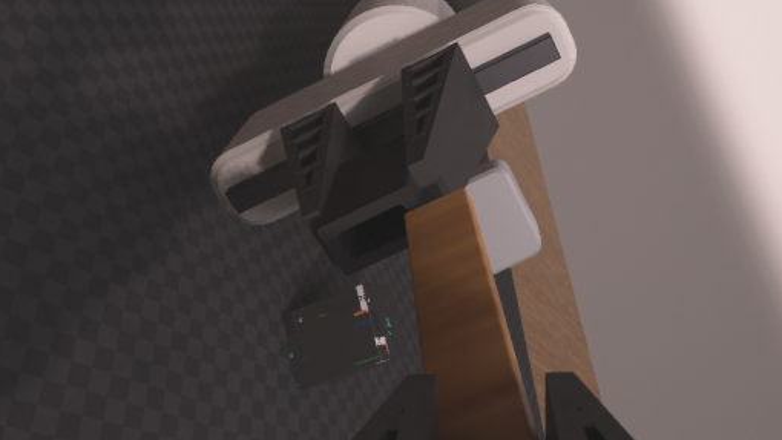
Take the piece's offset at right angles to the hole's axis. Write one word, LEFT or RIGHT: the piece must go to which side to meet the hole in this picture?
LEFT
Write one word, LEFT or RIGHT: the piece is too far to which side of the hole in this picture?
RIGHT
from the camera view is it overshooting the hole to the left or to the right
to the right
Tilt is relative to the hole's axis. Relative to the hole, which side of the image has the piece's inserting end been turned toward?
Left
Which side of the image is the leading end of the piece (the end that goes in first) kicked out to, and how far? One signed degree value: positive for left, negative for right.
6°
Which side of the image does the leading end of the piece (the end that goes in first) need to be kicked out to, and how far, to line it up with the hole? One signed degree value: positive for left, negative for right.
-6°
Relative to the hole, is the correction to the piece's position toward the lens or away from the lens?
Away from the lens
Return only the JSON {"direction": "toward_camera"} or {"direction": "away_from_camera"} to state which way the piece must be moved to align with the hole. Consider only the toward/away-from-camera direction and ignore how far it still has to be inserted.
{"direction": "away_from_camera"}
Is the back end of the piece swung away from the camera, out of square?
Yes
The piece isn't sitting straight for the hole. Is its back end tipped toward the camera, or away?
Away
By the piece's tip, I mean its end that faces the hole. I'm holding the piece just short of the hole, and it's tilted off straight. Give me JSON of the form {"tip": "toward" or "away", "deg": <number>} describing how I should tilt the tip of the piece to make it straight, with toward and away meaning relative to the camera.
{"tip": "away", "deg": 9}
